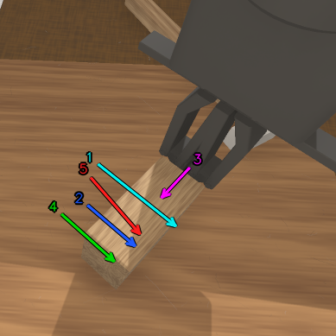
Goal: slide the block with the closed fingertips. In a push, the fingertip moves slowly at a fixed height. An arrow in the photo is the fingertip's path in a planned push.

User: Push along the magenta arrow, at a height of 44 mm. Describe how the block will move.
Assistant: It slides along with almost no turn.
